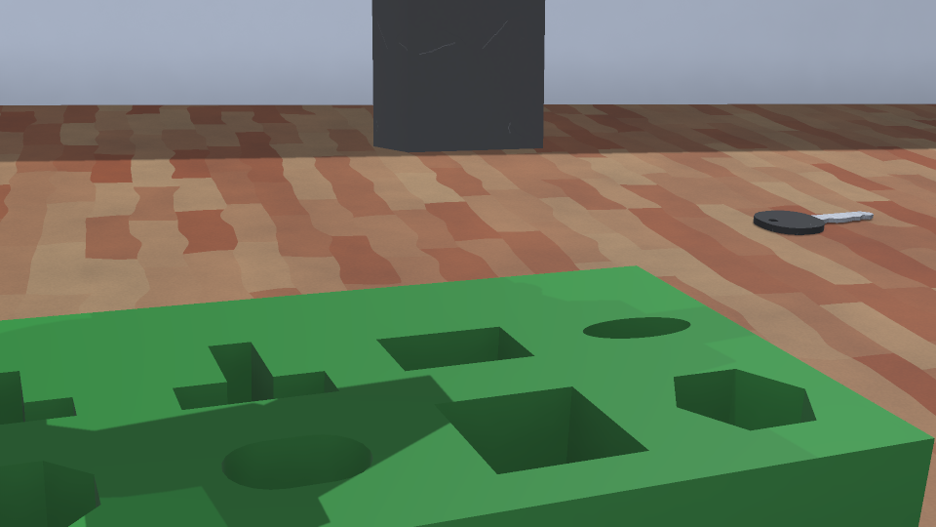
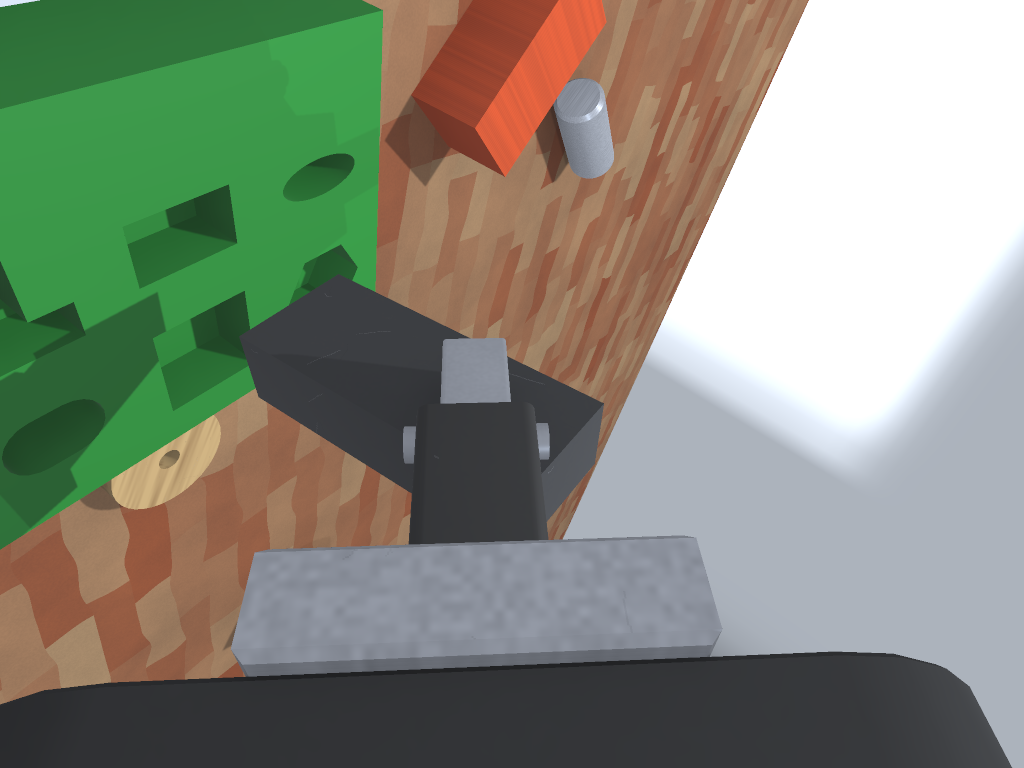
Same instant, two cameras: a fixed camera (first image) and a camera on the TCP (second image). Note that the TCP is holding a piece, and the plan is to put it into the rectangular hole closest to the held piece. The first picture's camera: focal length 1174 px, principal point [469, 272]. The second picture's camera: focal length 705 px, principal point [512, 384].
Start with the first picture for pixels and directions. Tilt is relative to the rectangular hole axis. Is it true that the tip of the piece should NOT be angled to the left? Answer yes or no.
no
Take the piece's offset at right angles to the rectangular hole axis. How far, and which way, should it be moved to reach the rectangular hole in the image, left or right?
1.1 mm right
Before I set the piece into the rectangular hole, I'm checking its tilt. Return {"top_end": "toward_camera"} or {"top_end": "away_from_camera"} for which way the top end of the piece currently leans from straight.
{"top_end": "away_from_camera"}
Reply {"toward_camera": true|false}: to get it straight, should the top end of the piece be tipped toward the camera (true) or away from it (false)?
{"toward_camera": true}
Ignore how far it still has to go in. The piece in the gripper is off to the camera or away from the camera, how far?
To the camera, 2.9 mm.
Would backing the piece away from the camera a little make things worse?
No
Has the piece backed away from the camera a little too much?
No
